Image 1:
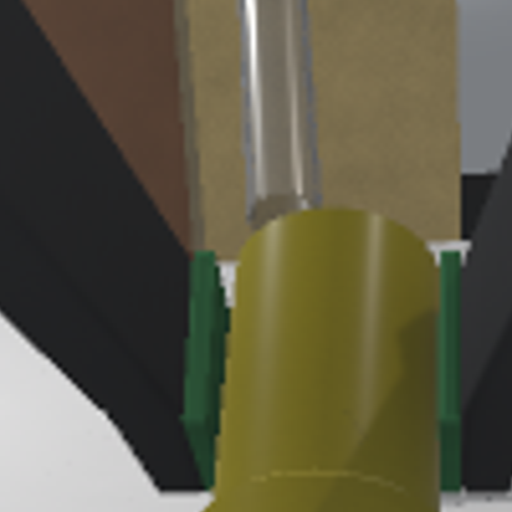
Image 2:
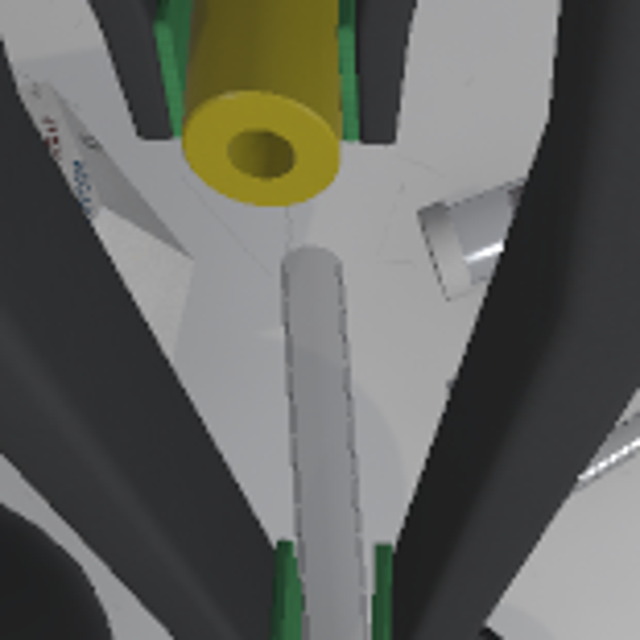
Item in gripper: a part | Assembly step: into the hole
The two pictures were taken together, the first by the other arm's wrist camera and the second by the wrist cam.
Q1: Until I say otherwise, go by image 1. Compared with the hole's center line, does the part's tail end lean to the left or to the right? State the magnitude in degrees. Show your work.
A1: Tip at (284, 218)
30 mm back along its center line: (274, 27)
If it were straight, that would be at (300, 27)
The difference has a component of 25.6 px to the left
At about 8.82 px/mm, that's 25.6 / 8.82 = 2.9 mm
Its tail end leans asin(2.9 / 30) = 6° that way, so its tip points to the right
=> Left, 6 deg
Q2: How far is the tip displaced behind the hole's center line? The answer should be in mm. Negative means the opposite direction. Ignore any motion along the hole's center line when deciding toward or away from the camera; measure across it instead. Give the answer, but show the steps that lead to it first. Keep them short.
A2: Image 1: tip at (284, 218), hole at (339, 278)
Image 2: tip at (311, 266), hole at (261, 154)
Let g be the gap along the axis, d the offset away from image 1's camera, and s the offset to the right in image 1
s ≈ -5.9 mm
In image 1 it looks 5.7 mm out along the axis: 0.74 g - 0.67 d - 0.02 s = 5.7
In image 2 it looks 12.2 mm out along the axis: 0.76 g + 0.62 d + 0.18 s = 12.2
Solving: g = 12.8 mm, d = 5.8 mm
=> 5.8
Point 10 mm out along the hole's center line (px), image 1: (343, 204)
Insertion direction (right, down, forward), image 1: [0.00, 0.84, -0.55]
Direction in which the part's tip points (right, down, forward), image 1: [0.09, 0.83, -0.55]
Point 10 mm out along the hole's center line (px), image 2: (257, 221)
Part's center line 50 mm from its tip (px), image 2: (335, 625)
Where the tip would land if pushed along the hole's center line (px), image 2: (315, 183)
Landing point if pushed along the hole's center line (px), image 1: (277, 311)
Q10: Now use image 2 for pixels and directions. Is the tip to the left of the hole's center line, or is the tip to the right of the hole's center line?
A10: Right
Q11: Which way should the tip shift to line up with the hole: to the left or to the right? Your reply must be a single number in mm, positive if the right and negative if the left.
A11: -7.1
